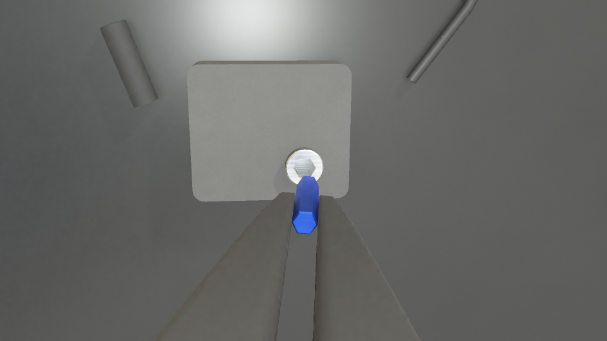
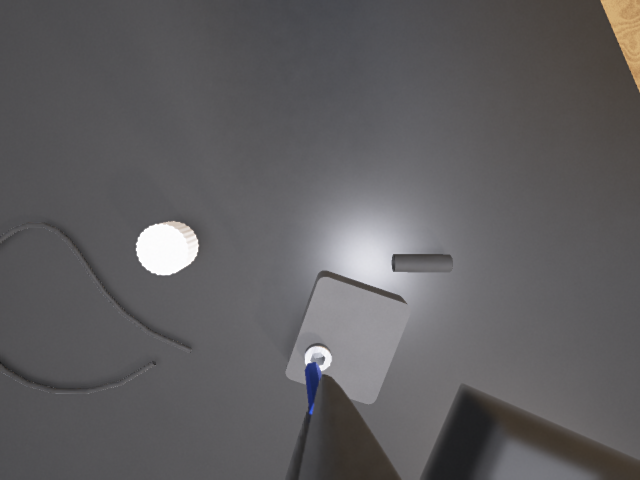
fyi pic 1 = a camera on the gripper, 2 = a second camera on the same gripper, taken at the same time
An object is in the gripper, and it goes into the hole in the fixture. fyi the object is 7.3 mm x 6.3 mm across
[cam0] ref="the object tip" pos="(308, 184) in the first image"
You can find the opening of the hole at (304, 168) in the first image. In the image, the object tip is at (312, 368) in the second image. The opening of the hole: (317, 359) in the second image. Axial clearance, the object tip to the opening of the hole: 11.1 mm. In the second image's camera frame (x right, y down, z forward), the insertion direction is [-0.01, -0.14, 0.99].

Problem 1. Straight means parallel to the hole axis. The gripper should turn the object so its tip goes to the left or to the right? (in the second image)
So the tip goes to the right.
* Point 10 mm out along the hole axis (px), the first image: (307, 176)
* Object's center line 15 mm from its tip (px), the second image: (314, 382)
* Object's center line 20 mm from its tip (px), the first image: (306, 202)
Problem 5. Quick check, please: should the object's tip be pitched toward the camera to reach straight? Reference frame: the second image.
Yes
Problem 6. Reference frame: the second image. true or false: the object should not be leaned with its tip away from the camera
true
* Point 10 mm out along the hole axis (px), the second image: (318, 369)
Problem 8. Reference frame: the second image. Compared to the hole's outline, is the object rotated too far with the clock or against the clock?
with
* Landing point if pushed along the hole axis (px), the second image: (312, 357)
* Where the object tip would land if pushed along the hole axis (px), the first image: (304, 175)
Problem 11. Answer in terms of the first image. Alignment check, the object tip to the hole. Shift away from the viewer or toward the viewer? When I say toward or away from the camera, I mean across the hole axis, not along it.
Toward
